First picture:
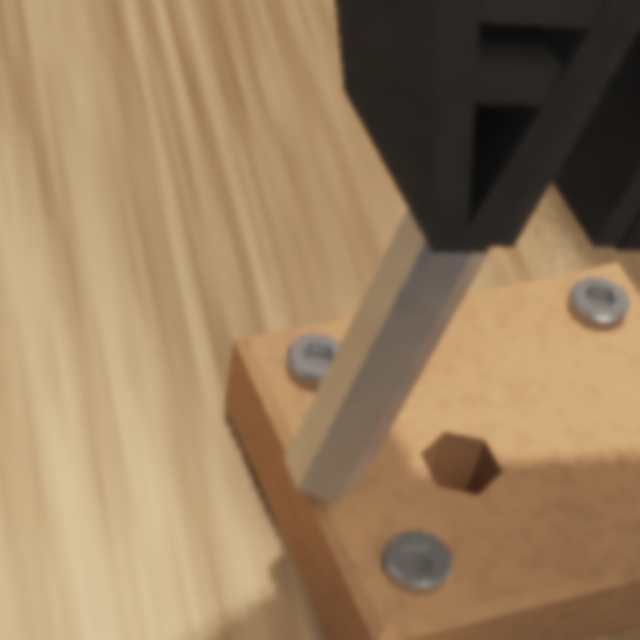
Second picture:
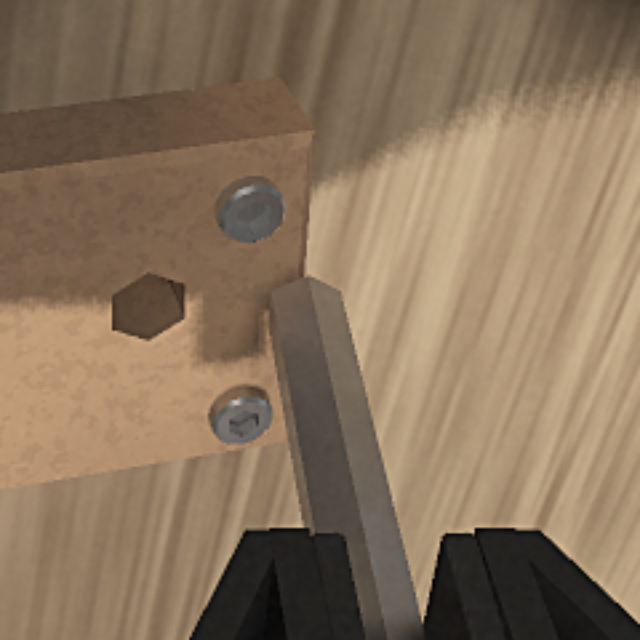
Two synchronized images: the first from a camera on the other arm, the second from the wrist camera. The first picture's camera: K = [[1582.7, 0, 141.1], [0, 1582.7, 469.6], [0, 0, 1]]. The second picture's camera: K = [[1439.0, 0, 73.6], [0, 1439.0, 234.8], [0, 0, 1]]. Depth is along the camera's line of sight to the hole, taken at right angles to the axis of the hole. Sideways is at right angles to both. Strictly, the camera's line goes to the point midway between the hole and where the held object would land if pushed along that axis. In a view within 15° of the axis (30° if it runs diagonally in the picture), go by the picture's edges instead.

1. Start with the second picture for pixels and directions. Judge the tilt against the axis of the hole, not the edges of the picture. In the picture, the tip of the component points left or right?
right

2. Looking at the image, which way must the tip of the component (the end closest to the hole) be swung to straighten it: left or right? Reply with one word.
left

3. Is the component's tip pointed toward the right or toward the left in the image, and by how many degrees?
Toward the right, 11°

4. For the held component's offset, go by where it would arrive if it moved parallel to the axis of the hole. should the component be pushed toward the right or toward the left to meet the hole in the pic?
toward the left

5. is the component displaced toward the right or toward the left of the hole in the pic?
toward the right

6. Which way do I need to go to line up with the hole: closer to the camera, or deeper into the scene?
Closer to the camera.
